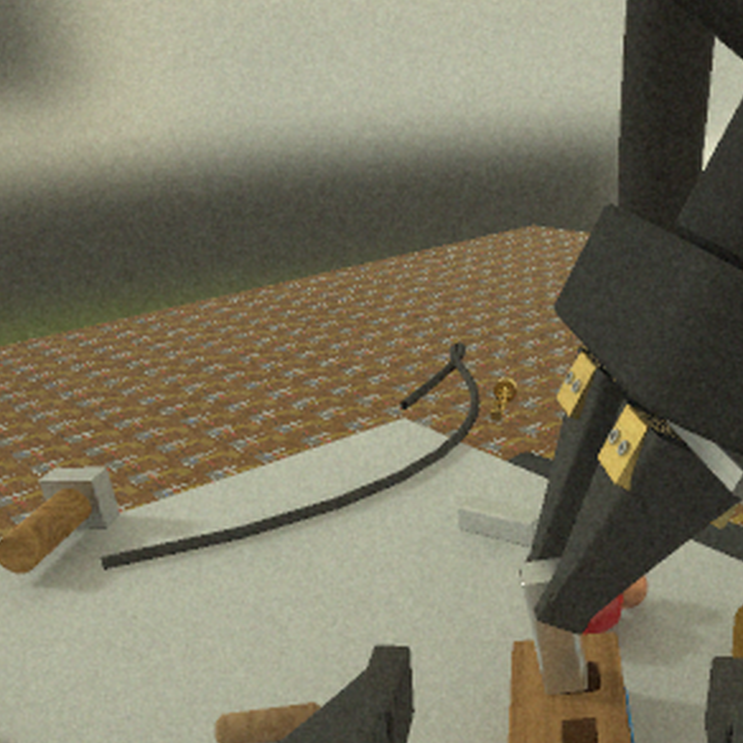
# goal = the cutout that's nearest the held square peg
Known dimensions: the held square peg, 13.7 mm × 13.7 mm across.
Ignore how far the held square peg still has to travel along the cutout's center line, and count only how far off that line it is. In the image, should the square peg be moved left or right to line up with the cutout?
Right
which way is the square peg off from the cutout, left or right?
left
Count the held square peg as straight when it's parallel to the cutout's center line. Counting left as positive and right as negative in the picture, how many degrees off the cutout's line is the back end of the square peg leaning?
4°
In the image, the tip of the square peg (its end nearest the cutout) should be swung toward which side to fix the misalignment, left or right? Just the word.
left
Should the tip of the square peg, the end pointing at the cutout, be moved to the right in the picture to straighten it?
No
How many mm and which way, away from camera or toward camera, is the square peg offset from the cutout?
2.3 mm toward the camera.
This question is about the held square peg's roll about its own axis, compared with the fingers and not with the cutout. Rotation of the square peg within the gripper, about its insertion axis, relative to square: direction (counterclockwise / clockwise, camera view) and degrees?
clockwise, 12°
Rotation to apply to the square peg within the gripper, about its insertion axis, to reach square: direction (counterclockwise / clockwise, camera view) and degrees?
counterclockwise, 12°
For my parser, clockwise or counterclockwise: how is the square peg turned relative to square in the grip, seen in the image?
clockwise
